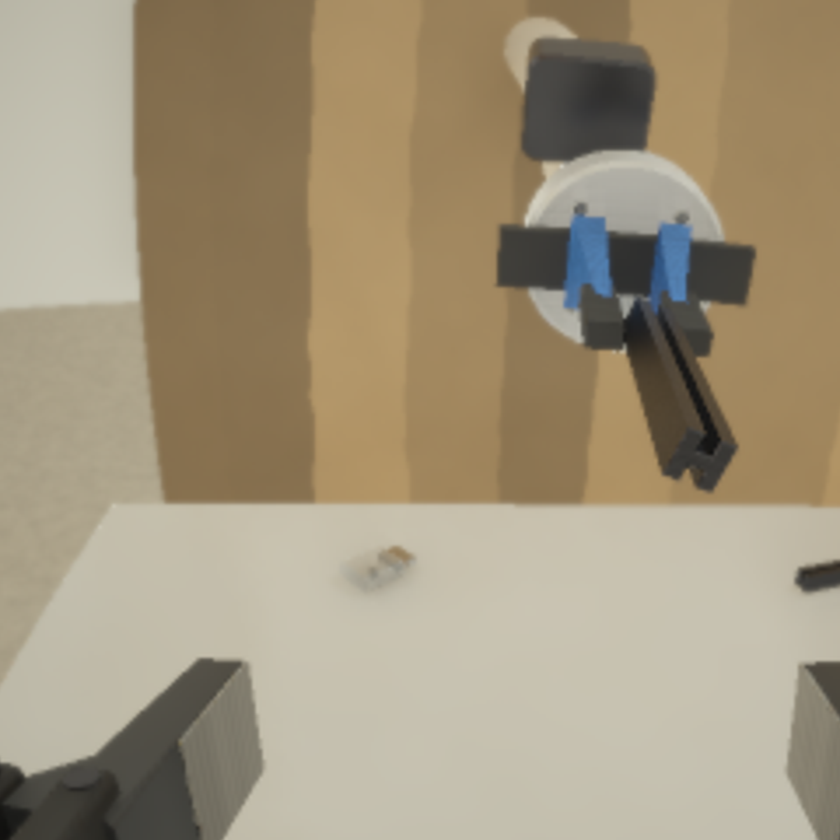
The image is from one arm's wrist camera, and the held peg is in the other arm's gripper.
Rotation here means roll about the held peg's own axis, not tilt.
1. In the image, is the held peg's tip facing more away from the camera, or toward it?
Toward
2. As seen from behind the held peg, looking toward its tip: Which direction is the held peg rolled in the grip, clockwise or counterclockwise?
Counterclockwise
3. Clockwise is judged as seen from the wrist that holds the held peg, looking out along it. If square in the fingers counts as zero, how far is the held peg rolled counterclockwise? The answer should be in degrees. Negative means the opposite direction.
+19
